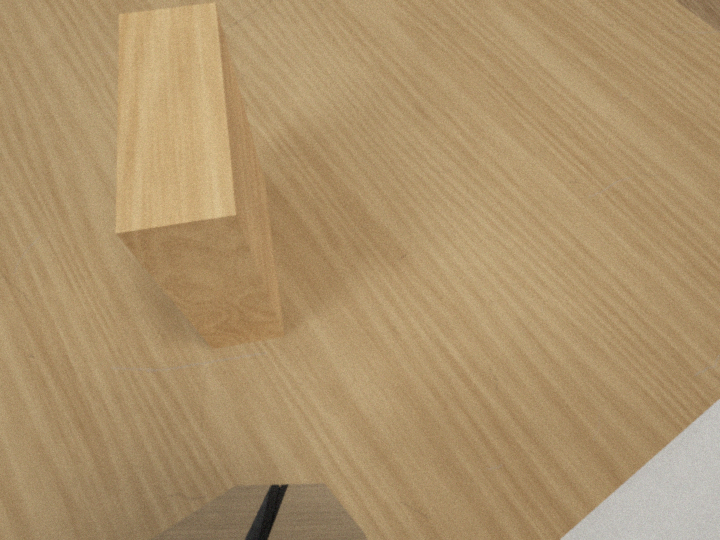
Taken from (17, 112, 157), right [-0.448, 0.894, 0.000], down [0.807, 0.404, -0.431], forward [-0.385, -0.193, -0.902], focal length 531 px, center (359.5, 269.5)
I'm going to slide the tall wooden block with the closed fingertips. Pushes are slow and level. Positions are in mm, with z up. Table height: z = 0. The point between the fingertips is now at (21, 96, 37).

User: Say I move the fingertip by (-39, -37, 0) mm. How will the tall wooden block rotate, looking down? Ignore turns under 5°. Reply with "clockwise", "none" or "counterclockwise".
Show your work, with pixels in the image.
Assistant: The push goes from (281, 501) to (232, 275).
In the image, it goes mostly up.
The center of mass is at (213, 198).
The push's line passes through the center of mass.
Pushing up, through the center of mass, slides it with almost no turn.
Answer: none

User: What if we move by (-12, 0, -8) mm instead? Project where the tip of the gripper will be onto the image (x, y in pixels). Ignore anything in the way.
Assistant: (312, 451)

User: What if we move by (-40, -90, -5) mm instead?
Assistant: (76, 204)
